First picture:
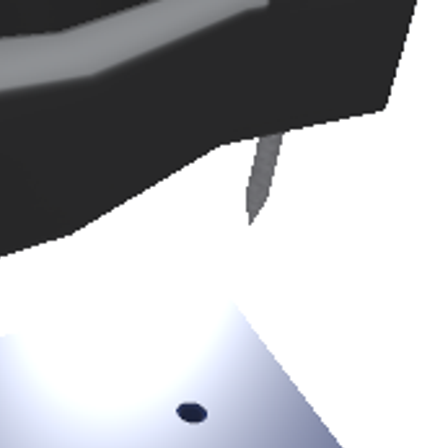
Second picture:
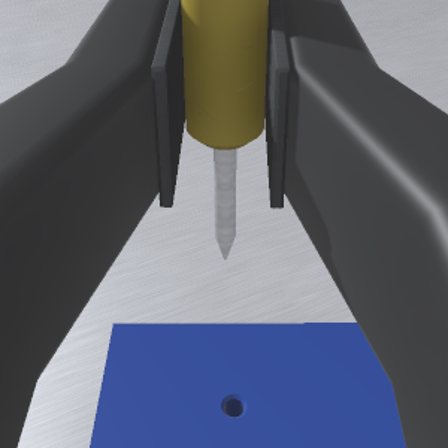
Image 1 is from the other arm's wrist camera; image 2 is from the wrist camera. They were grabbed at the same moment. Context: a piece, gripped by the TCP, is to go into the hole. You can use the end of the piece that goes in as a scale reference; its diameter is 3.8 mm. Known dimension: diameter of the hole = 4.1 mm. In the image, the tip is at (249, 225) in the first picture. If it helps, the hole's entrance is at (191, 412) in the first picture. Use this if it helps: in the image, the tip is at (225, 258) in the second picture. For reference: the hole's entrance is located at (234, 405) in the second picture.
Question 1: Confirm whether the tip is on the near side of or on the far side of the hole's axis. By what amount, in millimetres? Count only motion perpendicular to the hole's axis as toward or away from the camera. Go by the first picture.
3.6 mm to the far side
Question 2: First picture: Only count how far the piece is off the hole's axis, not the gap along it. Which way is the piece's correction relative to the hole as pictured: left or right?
Left
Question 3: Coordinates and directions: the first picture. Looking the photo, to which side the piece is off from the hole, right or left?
Right
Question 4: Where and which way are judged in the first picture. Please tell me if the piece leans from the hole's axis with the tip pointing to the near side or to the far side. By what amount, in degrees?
0 degrees
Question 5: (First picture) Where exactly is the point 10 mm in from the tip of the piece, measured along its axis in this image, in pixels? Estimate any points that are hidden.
(262, 171)
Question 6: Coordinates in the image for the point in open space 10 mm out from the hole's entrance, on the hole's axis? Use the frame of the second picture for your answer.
(234, 373)
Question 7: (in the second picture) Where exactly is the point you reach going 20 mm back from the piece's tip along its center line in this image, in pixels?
(225, 169)
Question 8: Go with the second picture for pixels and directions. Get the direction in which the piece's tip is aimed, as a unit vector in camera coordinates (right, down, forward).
[0.00, 0.88, 0.47]
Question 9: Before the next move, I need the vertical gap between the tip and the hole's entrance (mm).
36.8
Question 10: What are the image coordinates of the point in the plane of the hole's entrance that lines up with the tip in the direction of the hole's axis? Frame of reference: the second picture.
(225, 389)
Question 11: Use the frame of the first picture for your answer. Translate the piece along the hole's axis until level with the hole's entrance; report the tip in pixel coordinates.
(206, 401)
